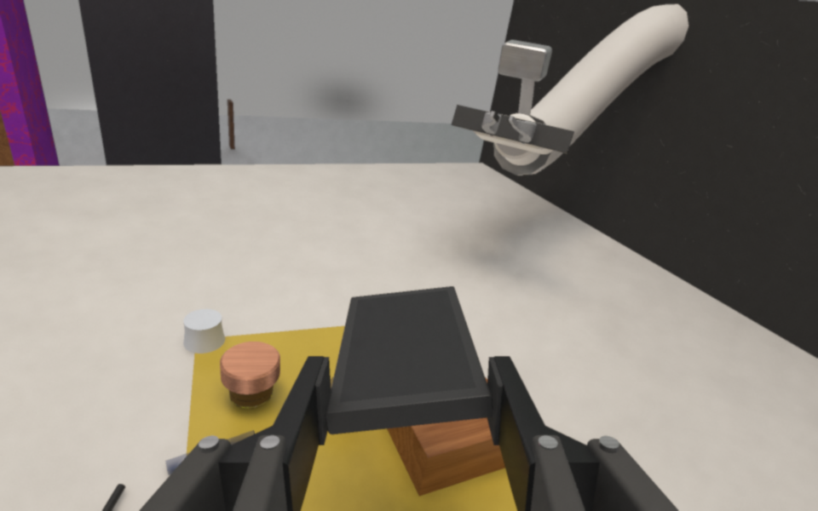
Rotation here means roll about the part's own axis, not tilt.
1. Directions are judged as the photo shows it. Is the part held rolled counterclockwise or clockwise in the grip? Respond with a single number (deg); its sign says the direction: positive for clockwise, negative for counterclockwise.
-6
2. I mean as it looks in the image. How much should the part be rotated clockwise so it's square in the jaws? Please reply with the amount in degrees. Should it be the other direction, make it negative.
6
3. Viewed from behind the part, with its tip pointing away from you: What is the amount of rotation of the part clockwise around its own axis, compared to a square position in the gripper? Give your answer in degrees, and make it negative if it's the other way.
-6
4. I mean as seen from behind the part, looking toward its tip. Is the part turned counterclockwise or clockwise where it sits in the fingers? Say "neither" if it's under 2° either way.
counterclockwise
